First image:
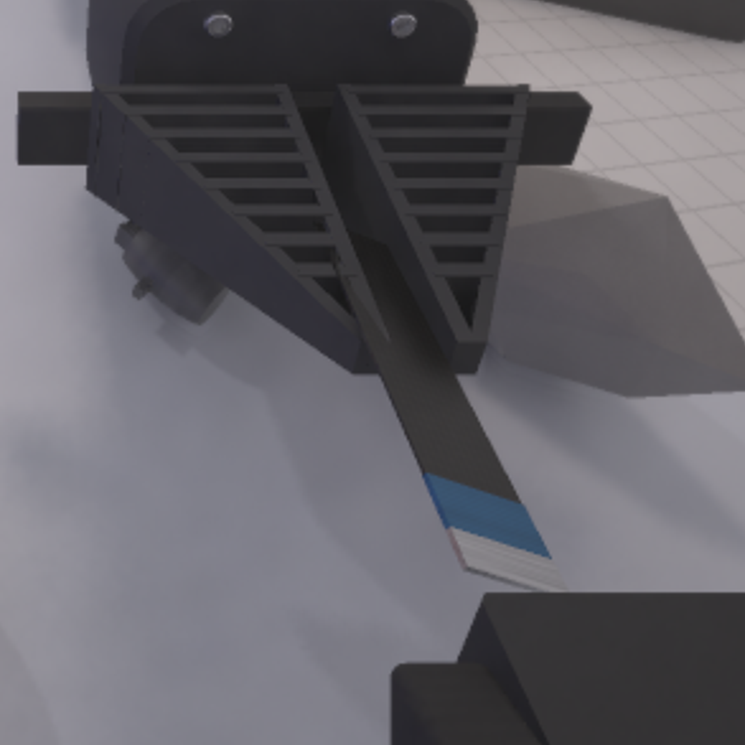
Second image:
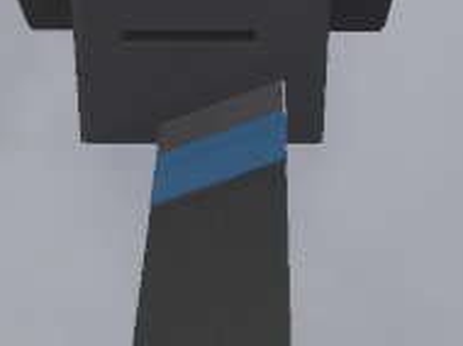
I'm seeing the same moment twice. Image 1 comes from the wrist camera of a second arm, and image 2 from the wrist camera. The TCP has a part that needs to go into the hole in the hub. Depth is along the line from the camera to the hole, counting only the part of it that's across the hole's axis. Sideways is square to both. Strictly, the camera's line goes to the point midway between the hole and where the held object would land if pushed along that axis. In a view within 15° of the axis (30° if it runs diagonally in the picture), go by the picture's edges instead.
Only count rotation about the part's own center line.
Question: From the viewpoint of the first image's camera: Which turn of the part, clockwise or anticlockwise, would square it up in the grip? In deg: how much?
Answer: anticlockwise, 25.7 degrees
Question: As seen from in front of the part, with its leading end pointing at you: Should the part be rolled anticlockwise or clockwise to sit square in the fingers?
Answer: anticlockwise
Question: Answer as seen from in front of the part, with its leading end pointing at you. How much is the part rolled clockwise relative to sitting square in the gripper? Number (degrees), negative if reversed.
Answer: 25.7
